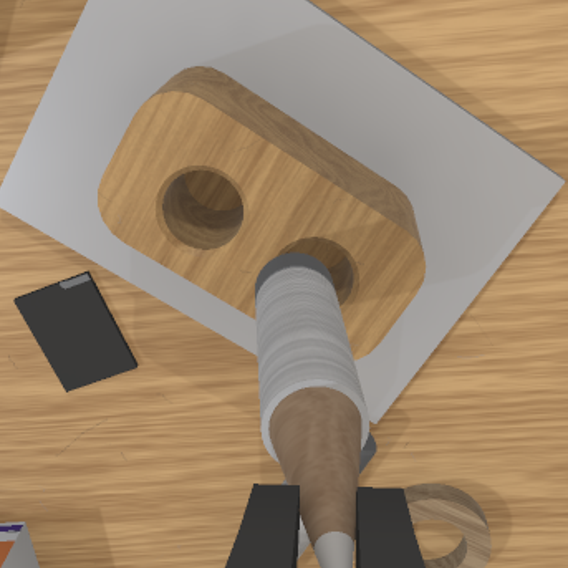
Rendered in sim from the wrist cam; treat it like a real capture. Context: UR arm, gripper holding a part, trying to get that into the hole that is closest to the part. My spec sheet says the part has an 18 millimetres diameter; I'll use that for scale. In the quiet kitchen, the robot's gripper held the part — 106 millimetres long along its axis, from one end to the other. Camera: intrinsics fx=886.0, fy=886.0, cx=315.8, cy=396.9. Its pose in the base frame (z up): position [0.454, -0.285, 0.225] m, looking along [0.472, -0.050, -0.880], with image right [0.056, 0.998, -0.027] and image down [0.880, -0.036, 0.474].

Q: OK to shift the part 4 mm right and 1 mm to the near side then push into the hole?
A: Not yet. Tilt the part's tail end 6 degrees left, pivoting on its leading end. Then make that move, and slide it straight in.
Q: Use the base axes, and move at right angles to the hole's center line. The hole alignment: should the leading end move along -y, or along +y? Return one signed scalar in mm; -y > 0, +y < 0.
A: -4
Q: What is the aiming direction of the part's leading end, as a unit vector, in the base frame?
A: [0.00, -0.11, -0.99]
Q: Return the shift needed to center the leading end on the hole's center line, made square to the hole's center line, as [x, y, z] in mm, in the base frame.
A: [0.2, 4.4, 0.0]
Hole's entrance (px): (314, 280)
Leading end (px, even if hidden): (294, 288)
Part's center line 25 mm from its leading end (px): (300, 333)
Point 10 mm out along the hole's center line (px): (312, 297)
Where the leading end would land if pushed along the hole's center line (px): (295, 280)
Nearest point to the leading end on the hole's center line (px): (313, 288)
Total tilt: 6 degrees
